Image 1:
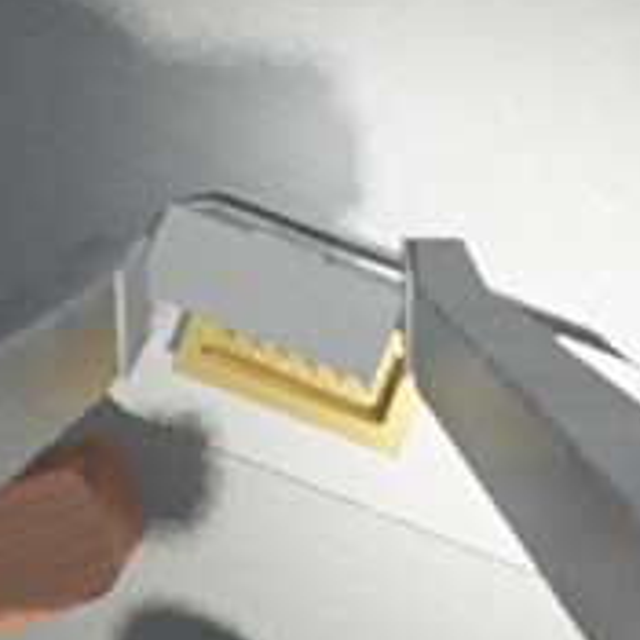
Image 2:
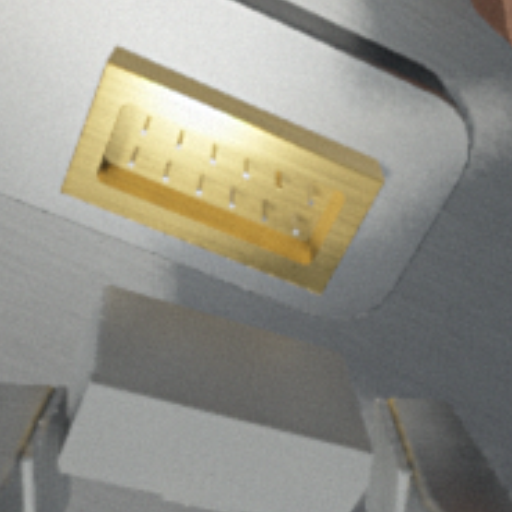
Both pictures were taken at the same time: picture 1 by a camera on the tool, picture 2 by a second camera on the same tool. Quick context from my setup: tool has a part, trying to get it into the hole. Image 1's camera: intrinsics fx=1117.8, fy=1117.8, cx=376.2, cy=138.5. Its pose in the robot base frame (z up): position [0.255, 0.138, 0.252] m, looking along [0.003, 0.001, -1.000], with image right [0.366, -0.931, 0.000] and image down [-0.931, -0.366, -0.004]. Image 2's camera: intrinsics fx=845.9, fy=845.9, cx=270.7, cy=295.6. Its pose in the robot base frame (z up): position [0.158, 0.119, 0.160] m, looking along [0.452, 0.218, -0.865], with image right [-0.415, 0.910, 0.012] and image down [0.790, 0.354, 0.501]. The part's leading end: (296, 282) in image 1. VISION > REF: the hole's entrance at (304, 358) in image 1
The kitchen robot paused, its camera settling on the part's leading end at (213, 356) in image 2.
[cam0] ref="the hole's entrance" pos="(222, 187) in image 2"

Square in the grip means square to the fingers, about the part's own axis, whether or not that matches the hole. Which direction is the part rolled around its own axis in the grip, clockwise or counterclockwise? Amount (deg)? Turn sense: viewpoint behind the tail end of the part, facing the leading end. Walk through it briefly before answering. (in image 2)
Across its leading end, its midline runs from (88, 321) to (326, 387)
Square in the fingers, that would run from (82, 360) to (338, 352)
So it's rolled about 21° clockwise
Answer: clockwise, 21°
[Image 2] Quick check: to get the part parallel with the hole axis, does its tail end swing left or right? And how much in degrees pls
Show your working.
Leading end at (213, 356)
20 mm back along its center line: (222, 447)
If it were straight, that would be at (205, 441)
The difference has a component of 17.3 px right
At about 7.58 px/mm, that's 17.3 / 7.58 = 2.3 mm
Its tail end leans asin(2.3 / 20) = 7° that way, so its leading end points left
Answer: left, 7°
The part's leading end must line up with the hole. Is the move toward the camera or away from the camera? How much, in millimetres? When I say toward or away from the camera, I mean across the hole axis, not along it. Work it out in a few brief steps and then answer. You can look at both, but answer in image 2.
Leading end at (213, 356), hole at (222, 187)
Gap along the axis ≈ 23.0 mm
Pushed straight in, it lands at (219, 282)
Its miss has a component of 94.5 px away from the camera
Scale that way ≈ 5.28 px/mm
Offset = 94.5 / 5.28 = 17.9 mm
Answer: toward, 17.9 mm
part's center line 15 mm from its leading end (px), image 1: (279, 288)
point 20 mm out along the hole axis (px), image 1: (297, 379)
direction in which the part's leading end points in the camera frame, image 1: [0.11, 0.05, 0.99]
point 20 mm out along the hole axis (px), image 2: (216, 241)
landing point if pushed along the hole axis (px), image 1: (304, 267)
